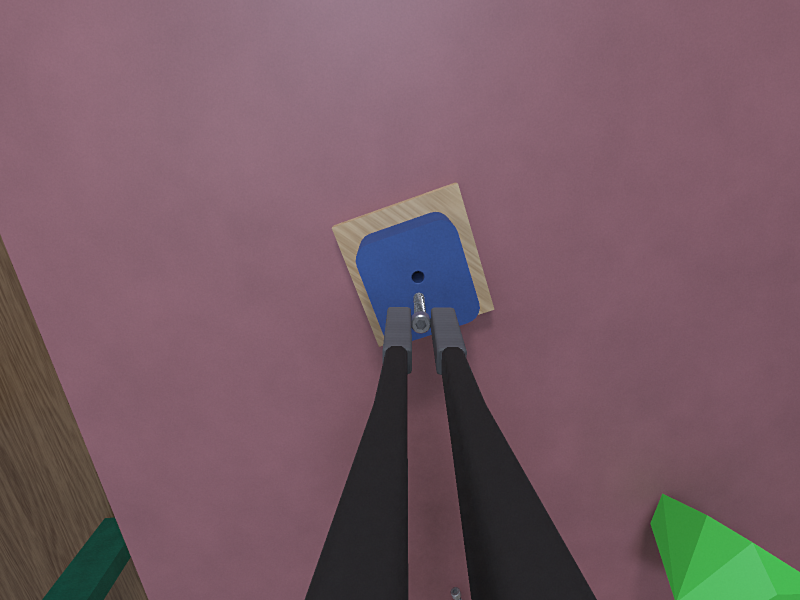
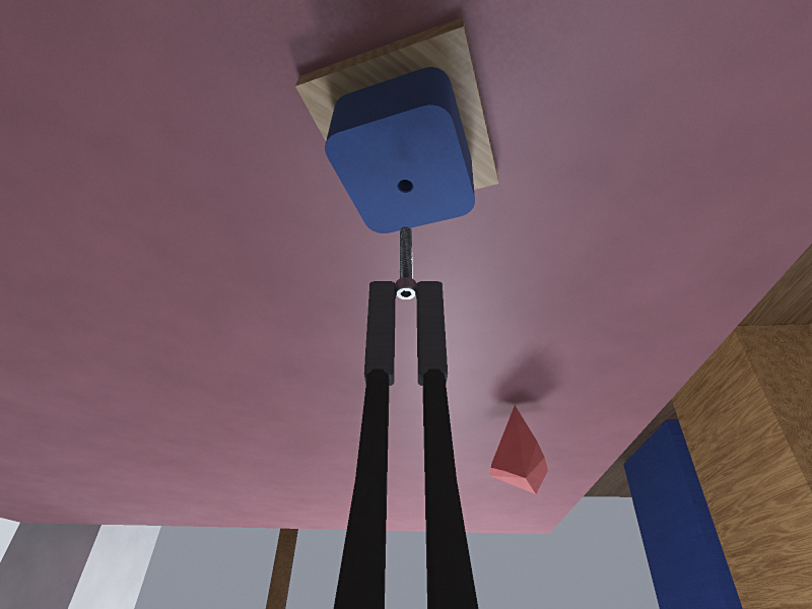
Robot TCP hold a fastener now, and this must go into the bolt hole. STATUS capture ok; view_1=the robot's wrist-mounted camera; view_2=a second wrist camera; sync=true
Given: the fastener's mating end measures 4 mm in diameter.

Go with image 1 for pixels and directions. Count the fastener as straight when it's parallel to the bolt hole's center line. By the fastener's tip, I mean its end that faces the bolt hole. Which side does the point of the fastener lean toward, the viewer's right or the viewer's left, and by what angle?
The viewer's right, 2°

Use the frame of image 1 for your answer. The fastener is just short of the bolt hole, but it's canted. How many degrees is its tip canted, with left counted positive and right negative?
-2°

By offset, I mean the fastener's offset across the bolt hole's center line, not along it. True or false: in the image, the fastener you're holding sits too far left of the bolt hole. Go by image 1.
True

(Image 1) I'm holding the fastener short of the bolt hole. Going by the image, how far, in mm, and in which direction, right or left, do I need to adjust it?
1.2 mm, right
